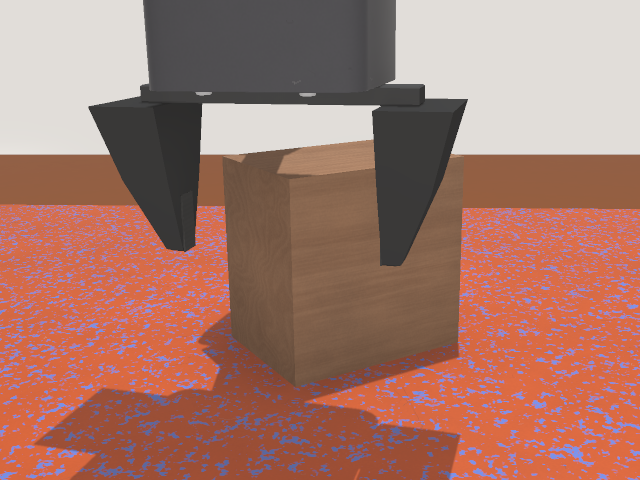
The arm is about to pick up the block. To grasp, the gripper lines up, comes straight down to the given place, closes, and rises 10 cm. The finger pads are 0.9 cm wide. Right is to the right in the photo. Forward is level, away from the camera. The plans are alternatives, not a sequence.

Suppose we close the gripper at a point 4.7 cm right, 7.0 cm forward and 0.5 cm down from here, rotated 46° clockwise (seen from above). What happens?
It's held firmly, and lifts cleanly.

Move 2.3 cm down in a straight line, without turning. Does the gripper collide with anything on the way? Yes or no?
No

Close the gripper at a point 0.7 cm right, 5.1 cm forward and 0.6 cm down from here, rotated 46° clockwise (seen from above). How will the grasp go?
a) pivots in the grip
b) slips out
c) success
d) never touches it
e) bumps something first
c
